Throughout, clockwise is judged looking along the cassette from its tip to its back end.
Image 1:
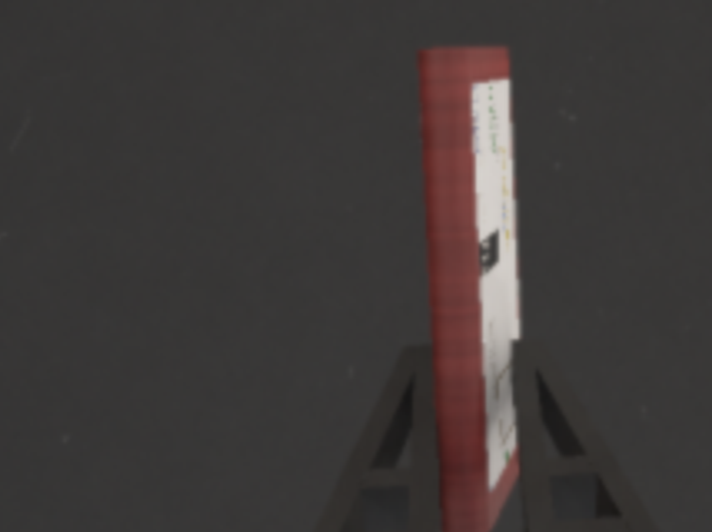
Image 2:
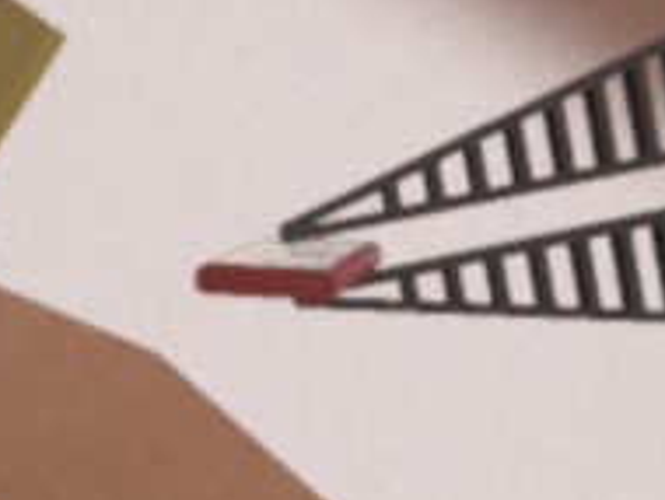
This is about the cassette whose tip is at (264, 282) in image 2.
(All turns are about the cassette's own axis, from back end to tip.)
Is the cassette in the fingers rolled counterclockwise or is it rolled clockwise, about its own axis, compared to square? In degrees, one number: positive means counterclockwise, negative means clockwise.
-14
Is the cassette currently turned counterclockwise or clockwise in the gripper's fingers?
clockwise
